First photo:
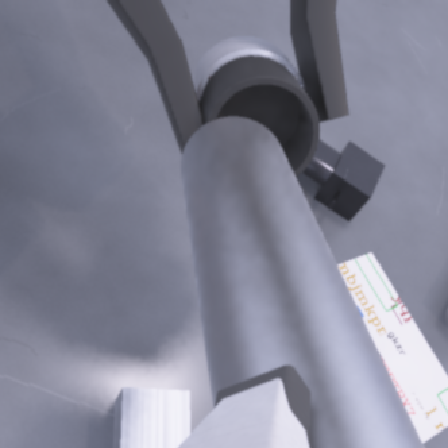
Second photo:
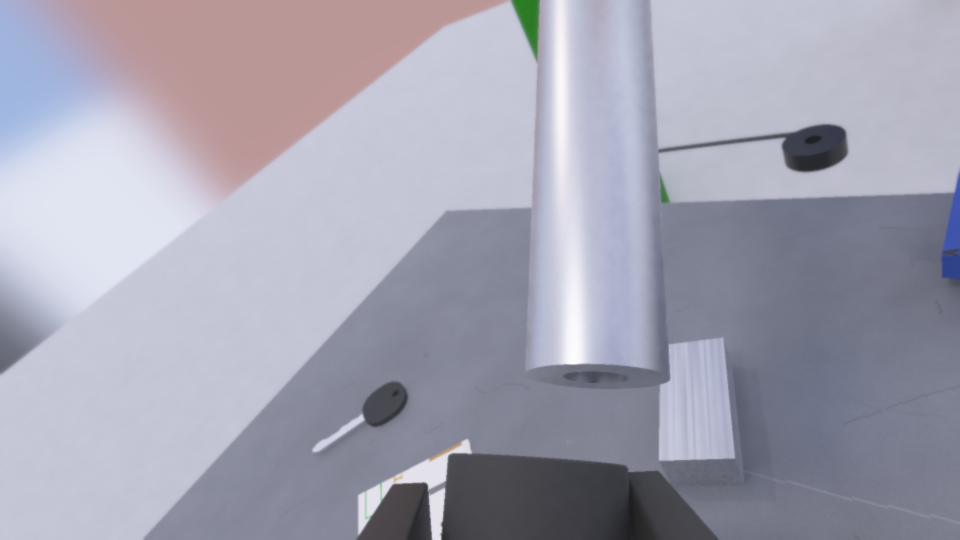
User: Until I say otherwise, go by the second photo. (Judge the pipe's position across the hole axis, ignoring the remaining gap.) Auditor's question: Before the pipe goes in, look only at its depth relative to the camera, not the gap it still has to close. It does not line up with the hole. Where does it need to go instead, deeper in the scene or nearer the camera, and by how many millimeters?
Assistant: Nearer the camera, 1.7 mm

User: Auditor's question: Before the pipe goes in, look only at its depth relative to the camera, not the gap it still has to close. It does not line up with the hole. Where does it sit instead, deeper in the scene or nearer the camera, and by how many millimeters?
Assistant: Deeper in the scene, 1.7 mm

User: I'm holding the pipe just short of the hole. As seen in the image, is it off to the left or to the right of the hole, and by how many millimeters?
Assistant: To the right, 10.4 mm

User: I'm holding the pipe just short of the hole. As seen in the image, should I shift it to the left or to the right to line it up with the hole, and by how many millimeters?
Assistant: To the left, 10.4 mm
